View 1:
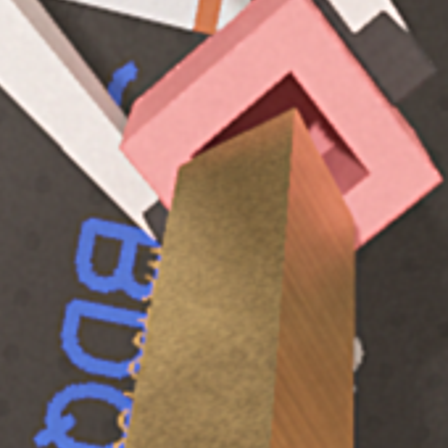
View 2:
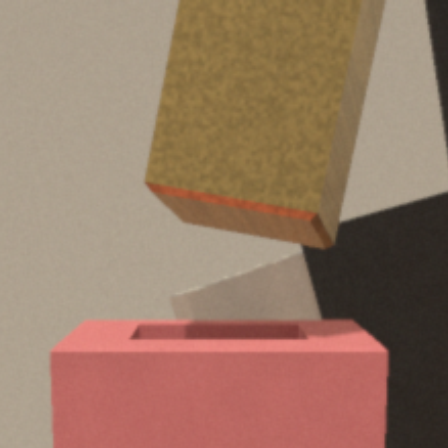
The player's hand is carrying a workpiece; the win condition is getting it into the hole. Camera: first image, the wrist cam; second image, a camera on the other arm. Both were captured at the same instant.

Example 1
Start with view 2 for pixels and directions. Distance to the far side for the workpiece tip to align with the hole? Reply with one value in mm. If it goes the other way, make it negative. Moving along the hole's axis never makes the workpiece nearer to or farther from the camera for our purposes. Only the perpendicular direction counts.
0.1
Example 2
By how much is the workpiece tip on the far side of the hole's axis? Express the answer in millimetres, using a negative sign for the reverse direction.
-0.1
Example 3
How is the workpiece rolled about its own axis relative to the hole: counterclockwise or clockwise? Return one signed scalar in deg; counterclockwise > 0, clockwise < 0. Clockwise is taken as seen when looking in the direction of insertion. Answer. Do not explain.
-11.3
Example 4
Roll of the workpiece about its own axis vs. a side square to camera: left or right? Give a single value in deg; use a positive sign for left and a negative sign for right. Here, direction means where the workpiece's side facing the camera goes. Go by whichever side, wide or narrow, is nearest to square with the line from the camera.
11.1
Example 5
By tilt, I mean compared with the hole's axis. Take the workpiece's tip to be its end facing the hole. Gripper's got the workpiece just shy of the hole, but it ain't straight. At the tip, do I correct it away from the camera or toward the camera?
Away
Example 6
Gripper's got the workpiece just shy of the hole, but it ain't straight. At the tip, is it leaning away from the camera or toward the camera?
Toward
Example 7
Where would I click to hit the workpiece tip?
[242, 221]
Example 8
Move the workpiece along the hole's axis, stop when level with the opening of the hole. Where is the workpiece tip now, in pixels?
[242, 331]
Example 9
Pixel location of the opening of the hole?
[218, 331]
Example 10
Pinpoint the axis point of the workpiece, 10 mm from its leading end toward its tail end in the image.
[263, 117]
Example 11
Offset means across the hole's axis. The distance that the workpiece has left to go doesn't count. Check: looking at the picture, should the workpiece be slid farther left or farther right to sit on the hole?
Farther left
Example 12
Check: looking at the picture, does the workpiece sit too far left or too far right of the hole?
Too far right
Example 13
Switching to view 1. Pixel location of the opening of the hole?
[280, 164]
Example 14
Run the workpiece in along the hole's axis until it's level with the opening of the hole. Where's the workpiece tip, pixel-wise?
[265, 175]
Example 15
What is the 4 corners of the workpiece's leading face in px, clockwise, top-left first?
[185, 166], [293, 112], [347, 214], [242, 264]
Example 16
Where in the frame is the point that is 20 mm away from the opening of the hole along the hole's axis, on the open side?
[284, 194]
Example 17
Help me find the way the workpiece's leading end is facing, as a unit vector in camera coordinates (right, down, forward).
[0.07, -0.63, 0.77]
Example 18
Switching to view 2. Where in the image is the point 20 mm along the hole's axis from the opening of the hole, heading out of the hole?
[218, 118]
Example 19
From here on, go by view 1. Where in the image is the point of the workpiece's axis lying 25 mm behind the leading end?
[257, 285]
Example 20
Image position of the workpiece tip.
[267, 190]
